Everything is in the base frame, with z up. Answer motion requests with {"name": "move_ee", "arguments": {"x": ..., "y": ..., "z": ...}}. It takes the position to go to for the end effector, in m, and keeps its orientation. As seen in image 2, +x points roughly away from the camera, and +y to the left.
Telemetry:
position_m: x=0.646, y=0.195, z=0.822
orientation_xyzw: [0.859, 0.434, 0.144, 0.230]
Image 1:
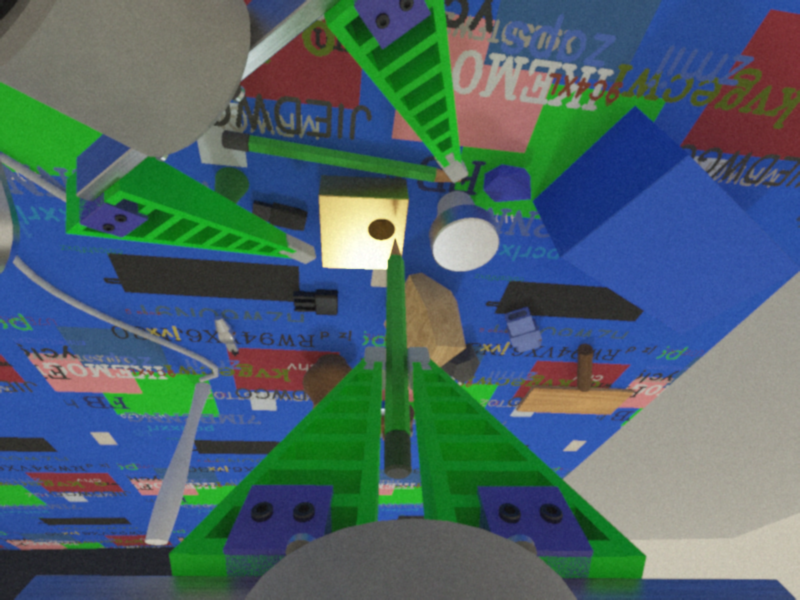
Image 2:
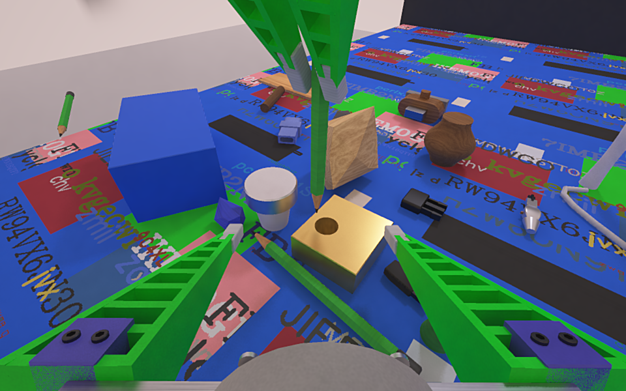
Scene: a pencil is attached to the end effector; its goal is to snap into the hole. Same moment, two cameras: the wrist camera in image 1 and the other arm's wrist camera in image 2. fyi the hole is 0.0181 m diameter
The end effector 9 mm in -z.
{"name": "move_ee", "arguments": {"x": 0.646, "y": 0.195, "z": 0.813}}
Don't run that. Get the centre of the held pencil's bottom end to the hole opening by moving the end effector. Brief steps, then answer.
Now at x=0.646, y=0.195, z=0.822
Move by x=-0.004, y=-0.007, z=-0.010
x: 0.646 - 0.004 = 0.642
y: 0.195 - 0.007 = 0.188
z: 0.822 - 0.010 = 0.812
Final answer: {"name": "move_ee", "arguments": {"x": 0.642, "y": 0.188, "z": 0.812}}
